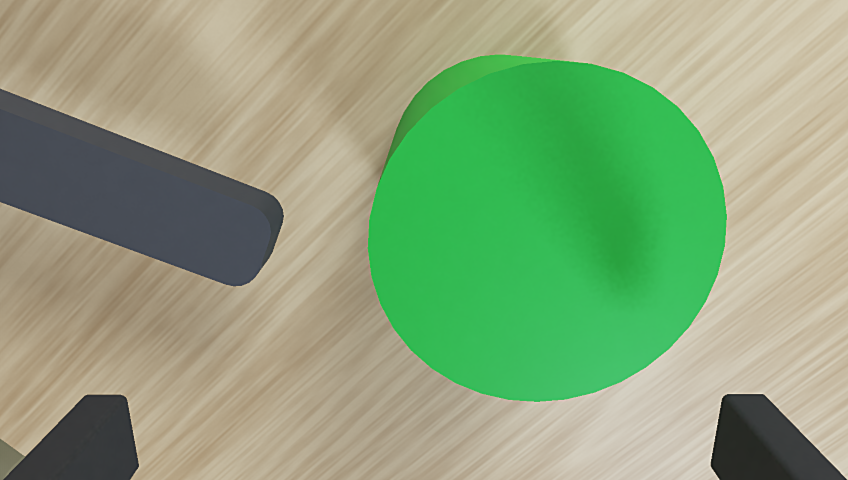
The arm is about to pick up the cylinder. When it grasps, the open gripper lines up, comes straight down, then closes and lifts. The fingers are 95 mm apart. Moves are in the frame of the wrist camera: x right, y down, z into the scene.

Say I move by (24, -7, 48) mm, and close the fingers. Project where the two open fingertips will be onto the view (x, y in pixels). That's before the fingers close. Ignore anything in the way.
(329, 338) and (719, 337)

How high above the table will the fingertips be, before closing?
53 mm

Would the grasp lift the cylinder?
No.

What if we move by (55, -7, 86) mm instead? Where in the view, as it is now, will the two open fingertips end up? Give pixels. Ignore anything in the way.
(449, 320) and (758, 319)

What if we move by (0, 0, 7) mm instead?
(153, 418) and (695, 418)
